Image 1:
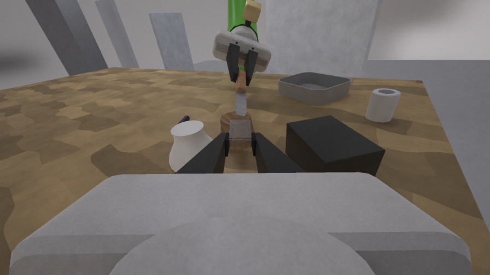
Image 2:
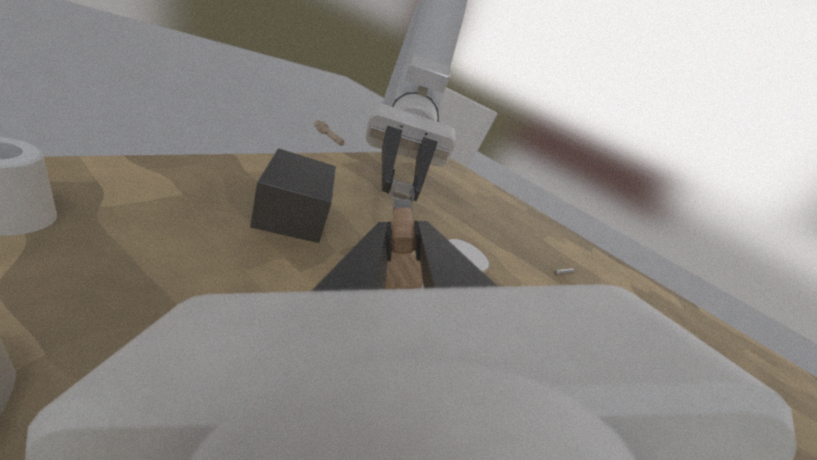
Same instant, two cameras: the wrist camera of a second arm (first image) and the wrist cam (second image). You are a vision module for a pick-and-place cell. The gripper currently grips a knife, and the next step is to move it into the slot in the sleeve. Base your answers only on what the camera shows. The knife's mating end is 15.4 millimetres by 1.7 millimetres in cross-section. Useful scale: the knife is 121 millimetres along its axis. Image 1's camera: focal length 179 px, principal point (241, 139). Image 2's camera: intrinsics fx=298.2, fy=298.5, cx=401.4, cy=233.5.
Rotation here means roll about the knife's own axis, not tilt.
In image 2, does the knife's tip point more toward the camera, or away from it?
Away
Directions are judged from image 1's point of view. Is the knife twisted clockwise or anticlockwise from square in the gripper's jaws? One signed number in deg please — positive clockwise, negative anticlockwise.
0
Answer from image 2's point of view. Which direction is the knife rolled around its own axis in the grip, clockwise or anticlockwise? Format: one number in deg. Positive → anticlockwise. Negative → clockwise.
0
